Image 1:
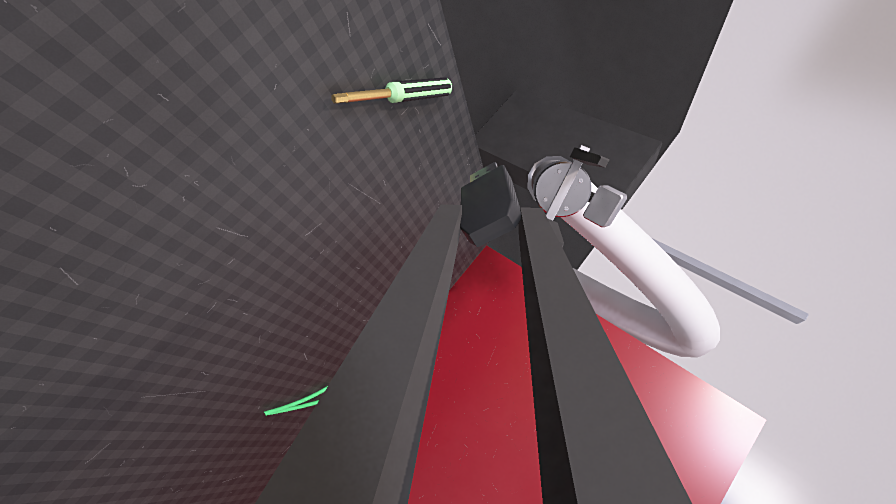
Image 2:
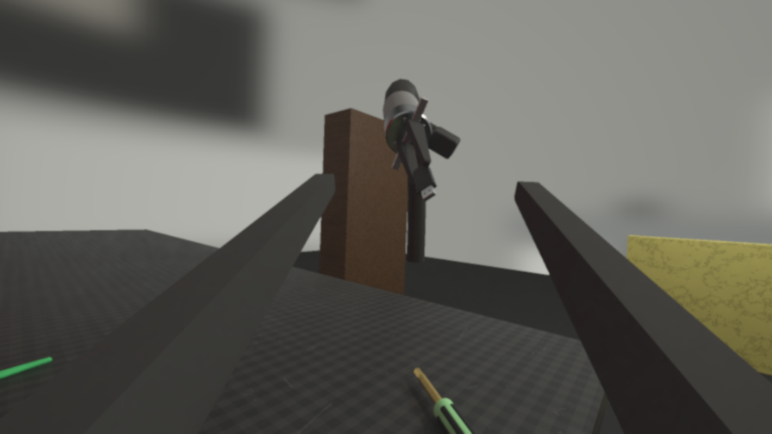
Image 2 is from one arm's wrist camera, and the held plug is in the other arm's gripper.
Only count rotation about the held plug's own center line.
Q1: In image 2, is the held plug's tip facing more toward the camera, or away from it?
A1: Toward
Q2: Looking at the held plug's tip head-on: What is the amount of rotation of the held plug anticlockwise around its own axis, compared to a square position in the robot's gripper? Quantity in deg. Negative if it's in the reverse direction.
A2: -31
